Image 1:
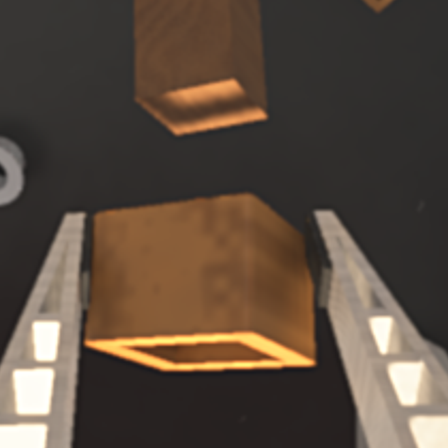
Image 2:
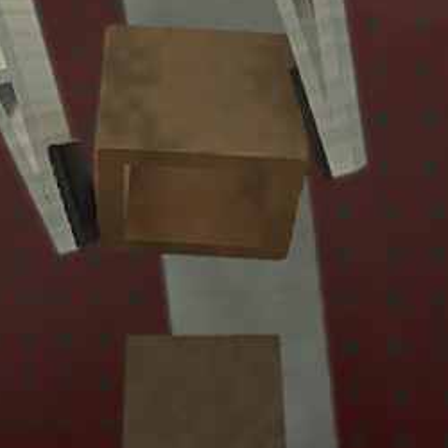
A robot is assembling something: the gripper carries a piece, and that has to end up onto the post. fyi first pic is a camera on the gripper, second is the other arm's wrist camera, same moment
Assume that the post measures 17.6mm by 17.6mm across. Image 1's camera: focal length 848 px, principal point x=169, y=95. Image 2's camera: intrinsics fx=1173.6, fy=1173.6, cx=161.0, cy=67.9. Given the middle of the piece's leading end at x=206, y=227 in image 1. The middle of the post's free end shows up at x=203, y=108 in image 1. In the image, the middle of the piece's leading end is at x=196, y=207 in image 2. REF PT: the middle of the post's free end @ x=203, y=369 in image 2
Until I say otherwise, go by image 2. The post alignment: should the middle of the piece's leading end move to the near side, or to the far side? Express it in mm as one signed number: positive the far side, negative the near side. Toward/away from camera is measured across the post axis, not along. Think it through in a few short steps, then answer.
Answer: Image 2: leading end at x=196, y=207, post at x=203, y=369
Image 1: leading end at x=206, y=227, post at x=203, y=108
Let g be the gap along the axis, d the offset away from image 2's camera, and s the offset to the right in image 2
s ≈ -0.6 mm
In image 2 it looks 20.6 mm out along the axis: 0.9 g - 0.44 d = 20.6
In image 1 it looks 19.0 mm out along the axis: 0.92 g + 0.37 d + 0.14 s = 19.0
Solving: g = 21.7 mm, d = -2.4 mm
So: 2.4

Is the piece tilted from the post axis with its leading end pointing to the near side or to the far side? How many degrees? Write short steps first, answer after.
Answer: Leading end at x=196, y=207
10 mm back along its center line: x=198, y=144
If it were straight, that would be at x=195, y=146
The difference has a component of 2.2 px to the near side
At about 4.41 px/mm, that's 2.2 / 4.41 = 0.5 mm
Its back end leans asin(0.5 / 10) = 3° that way, so its leading end points to the far side
So: 3 deg to the far side

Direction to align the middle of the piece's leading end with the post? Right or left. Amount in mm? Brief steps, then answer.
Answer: Leading end at x=196, y=207, post at x=203, y=369
Gap along the axis ≈ 21.7 mm
Pushed straight on, it lands at x=198, y=360
Its miss has a component of 4.9 px left
Scale that way ≈ 8.35 px/mm
Offset = 4.9 / 8.35 = 0.6 mm
So: 0.6 mm right

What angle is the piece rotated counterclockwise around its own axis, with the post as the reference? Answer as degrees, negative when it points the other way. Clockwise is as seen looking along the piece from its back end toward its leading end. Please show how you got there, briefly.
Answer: Across its leading end, its midline runs from x=95, y=202 to x=297, y=213
Matched to the post, that would run from x=96, y=205 to x=297, y=210
So it's rolled about 3° counterclockwise
So: 3

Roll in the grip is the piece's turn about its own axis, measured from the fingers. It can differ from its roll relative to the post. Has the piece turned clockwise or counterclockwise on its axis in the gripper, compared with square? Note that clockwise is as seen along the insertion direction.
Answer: counterclockwise

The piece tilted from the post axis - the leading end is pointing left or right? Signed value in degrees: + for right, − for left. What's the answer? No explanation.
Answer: -2

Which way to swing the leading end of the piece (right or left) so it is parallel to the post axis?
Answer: right
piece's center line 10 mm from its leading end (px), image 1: x=205, y=290
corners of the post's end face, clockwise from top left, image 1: x=135, y=99, x=233, y=79, x=267, y=117, x=176, y=134
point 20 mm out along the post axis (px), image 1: x=208, y=221
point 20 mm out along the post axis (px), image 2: x=201, y=229
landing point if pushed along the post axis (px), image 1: x=201, y=103
